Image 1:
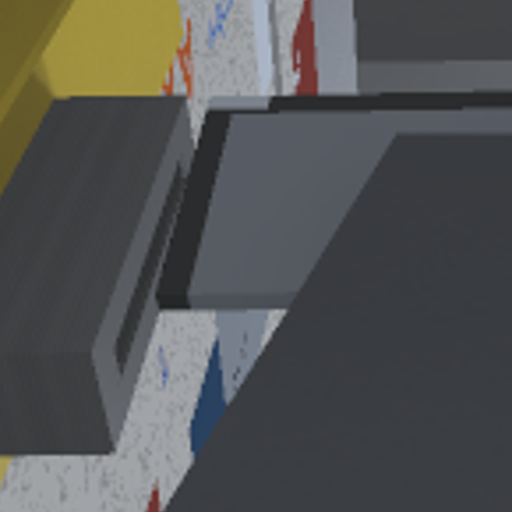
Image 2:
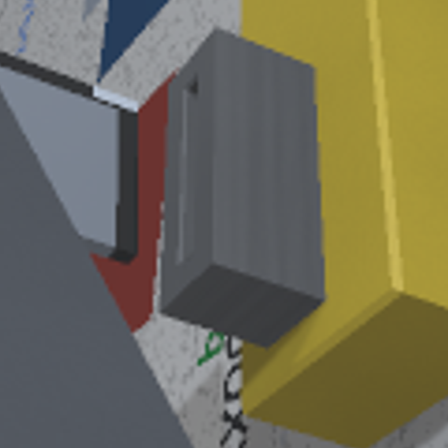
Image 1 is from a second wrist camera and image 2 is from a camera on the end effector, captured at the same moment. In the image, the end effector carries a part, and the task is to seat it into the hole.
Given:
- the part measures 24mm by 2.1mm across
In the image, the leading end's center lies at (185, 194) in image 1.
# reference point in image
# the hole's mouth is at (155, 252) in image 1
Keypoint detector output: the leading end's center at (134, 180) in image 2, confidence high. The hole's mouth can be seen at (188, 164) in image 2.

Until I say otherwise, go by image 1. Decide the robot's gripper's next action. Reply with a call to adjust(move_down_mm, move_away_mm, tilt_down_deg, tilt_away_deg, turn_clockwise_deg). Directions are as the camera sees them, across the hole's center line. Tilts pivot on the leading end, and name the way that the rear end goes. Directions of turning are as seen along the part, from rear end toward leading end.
adjust(5.1, 3.9, 0, 0, 6)
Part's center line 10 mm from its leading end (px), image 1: (295, 191)
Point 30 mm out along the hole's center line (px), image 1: (474, 246)
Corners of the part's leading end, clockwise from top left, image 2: (138, 102), (138, 255), (129, 265), (130, 113)
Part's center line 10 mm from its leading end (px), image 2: (56, 152)
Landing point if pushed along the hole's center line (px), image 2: (161, 189)
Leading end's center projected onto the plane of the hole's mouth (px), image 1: (146, 194)
